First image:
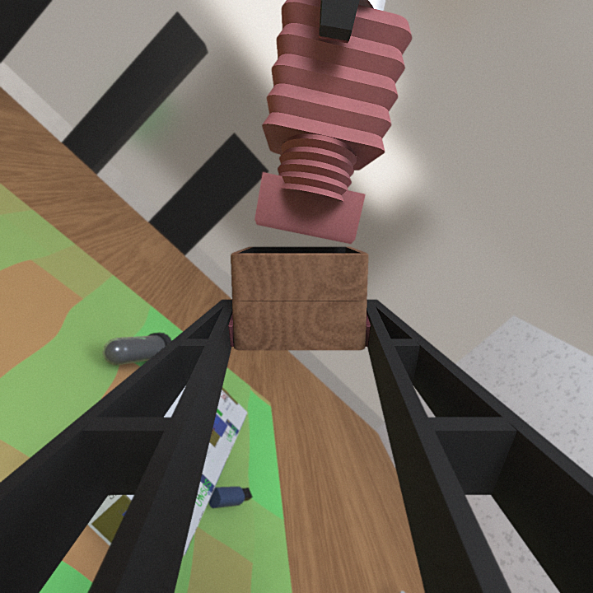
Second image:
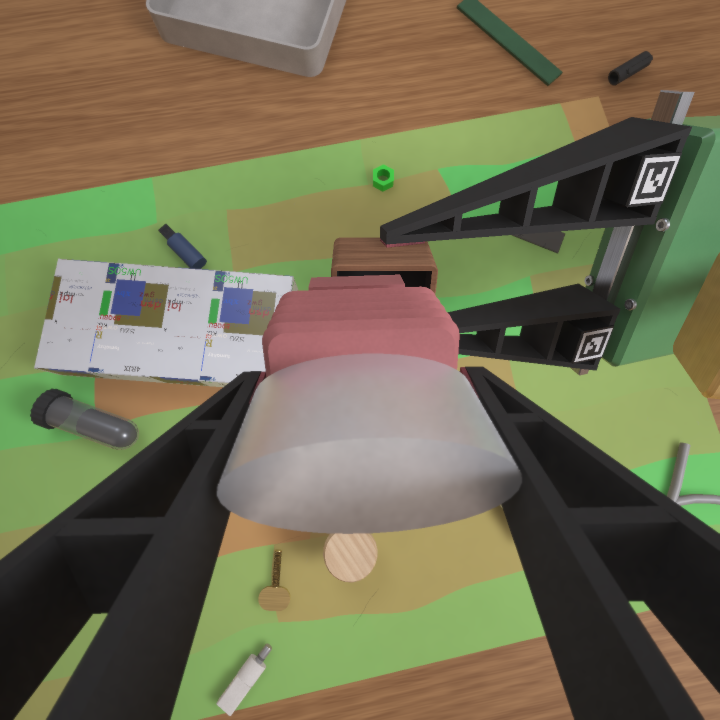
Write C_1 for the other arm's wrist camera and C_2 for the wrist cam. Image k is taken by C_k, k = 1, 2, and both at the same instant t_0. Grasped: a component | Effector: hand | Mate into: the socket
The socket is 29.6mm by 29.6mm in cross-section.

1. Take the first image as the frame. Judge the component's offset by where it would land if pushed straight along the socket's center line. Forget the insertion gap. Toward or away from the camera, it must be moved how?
Toward the camera

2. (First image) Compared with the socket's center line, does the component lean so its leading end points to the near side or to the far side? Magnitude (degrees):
1° to the far side

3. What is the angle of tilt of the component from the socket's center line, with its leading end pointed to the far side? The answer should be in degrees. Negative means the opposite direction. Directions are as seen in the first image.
1

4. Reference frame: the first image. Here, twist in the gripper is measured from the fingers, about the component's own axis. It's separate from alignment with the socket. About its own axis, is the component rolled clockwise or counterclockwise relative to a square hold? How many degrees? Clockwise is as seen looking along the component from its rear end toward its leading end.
0°

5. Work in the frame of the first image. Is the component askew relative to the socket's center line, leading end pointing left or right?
left

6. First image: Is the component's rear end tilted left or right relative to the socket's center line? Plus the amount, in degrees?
11° right
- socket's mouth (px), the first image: x=299, y=249
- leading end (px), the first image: x=302, y=232
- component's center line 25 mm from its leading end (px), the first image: x=320, y=145
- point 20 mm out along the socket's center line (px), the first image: x=299, y=174
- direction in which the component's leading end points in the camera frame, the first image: [-0.20, 0.96, 0.21]
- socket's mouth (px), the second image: x=383, y=312
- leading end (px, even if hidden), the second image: x=356, y=317
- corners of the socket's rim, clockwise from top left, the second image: x=337, y=270, x=432, y=270, x=423, y=349, x=339, y=350
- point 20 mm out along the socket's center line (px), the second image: x=386, y=346
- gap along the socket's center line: 4.6 mm
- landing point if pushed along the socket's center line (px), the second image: x=356, y=310
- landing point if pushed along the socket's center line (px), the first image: x=302, y=247

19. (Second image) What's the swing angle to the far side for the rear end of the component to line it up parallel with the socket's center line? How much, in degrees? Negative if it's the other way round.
11

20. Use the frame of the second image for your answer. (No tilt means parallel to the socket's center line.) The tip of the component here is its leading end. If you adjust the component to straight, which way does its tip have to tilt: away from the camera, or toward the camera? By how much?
Toward the camera, 11 degrees

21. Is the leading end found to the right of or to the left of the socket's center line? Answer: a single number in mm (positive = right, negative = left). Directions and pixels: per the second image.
-8.6

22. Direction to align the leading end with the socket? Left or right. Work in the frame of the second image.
right
